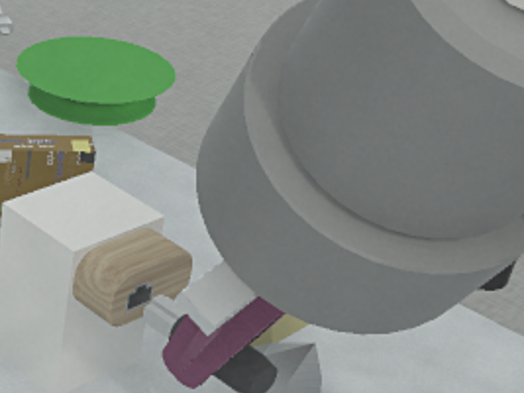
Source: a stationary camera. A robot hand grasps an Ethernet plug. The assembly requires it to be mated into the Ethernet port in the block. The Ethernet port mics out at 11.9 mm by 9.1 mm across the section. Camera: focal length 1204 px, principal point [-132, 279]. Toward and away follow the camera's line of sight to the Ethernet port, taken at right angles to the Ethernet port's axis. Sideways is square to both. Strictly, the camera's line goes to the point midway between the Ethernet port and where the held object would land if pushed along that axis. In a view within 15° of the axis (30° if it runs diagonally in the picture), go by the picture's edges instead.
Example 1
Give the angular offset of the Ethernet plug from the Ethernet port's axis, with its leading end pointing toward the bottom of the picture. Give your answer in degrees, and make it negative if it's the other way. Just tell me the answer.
0
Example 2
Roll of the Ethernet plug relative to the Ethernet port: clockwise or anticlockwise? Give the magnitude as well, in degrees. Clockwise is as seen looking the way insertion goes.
Unclear from this view: somewhere between 5° clockwise and 23° anticlockwise. A closer look or another angle would help.
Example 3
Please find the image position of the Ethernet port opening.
[139, 298]
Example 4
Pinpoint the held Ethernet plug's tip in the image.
[154, 308]
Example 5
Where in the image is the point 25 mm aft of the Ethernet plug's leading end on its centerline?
[204, 342]
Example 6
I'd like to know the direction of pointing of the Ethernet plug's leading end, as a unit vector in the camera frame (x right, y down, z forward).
[-0.56, -0.47, 0.68]
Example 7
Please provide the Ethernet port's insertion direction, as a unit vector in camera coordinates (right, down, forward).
[-0.55, -0.48, 0.68]
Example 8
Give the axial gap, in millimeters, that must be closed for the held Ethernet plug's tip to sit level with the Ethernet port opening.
7.7 mm
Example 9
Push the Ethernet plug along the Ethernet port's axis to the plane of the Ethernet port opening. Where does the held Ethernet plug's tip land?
[139, 297]
